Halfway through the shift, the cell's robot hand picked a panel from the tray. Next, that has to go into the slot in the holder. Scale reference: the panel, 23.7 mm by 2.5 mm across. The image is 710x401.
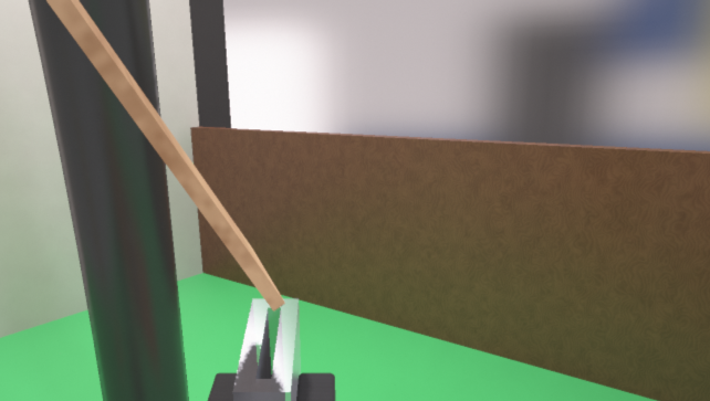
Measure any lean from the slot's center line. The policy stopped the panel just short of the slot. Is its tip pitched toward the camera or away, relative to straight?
Its tip is pitched away from the camera.
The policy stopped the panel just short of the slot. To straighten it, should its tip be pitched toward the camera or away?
Its tip should be pitched toward the camera.
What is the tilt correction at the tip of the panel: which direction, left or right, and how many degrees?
Left, 27°
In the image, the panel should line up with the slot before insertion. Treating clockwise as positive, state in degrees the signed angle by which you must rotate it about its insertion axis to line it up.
+21°
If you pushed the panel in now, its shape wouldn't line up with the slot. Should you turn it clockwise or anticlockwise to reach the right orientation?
Turn it clockwise.
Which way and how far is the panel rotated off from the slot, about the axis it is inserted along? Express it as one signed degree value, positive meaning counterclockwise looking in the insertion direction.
+21°
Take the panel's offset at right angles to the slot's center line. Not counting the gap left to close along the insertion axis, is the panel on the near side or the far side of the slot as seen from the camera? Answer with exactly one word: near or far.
far
